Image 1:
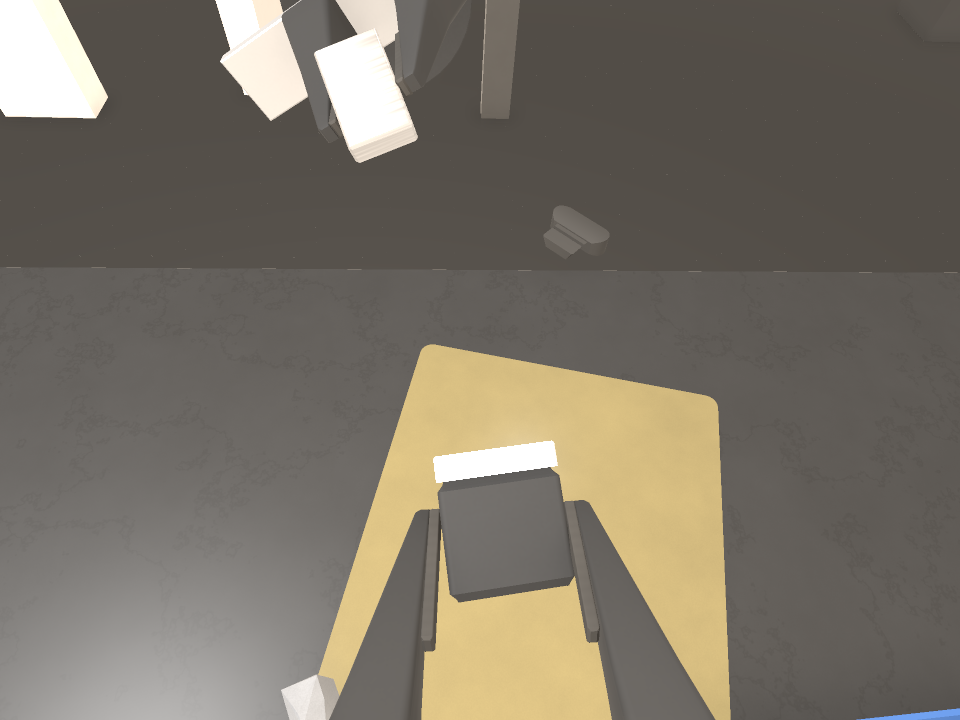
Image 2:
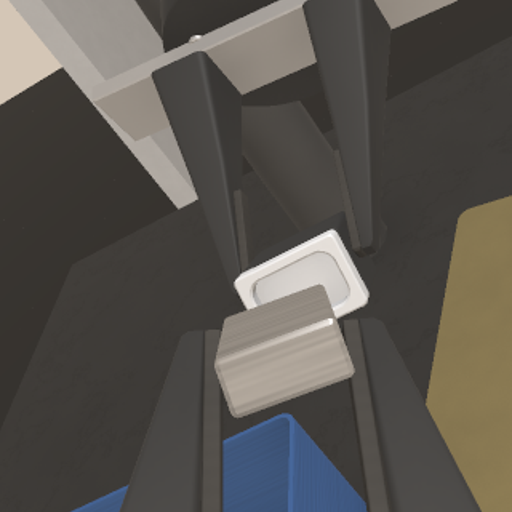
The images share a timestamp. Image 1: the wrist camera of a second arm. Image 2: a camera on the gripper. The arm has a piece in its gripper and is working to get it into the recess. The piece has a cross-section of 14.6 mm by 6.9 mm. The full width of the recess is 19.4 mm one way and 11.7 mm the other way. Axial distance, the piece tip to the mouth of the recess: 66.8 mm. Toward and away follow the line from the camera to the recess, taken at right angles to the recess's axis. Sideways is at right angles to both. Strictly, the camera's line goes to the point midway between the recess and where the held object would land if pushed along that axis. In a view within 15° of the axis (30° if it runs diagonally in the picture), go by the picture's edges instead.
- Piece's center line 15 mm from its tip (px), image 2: (283,349)
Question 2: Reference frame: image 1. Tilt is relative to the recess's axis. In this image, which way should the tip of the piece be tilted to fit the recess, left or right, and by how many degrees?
Left, 13 degrees
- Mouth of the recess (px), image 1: (491,450)
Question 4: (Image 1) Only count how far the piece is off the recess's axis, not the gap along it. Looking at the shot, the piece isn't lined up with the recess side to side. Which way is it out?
Left
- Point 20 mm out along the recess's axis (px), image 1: (478,357)
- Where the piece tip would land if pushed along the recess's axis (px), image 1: (421,458)
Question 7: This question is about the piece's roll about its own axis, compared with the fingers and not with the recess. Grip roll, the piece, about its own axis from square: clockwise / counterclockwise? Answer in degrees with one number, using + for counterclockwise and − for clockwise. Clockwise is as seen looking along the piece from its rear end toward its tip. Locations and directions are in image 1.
16
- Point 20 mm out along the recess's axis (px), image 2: (282,322)
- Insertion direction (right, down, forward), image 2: [0.19, -0.07, 0.98]
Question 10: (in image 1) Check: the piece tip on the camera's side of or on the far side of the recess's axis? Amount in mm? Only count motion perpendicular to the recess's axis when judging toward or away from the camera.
9.3 mm to the camera's side
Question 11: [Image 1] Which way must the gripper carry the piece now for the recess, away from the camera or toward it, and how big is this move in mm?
Away from the camera, 9.3 mm.
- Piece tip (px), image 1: (384,145)
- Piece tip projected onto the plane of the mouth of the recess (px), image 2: (338,224)
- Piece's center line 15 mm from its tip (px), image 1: (362,85)
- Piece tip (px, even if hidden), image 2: (281,324)
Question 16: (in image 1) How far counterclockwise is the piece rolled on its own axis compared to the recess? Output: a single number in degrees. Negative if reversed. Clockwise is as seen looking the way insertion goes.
-8
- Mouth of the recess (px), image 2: (299,292)
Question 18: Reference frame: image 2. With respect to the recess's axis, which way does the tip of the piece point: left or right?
Left
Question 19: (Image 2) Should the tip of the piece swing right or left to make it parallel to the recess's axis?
Right
